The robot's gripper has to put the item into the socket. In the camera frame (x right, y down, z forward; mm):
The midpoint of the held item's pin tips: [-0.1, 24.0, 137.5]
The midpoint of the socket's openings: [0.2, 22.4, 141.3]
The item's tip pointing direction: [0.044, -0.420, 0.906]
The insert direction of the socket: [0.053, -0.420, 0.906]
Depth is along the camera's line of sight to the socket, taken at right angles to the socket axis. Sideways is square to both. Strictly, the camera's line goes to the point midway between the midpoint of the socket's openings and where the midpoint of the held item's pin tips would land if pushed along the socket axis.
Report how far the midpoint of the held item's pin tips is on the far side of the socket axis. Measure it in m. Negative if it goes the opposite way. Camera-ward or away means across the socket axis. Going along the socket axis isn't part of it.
-0.0002
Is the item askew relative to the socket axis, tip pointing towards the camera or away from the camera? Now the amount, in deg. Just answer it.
0°
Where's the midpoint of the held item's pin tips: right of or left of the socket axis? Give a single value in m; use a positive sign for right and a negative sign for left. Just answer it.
-0.0001
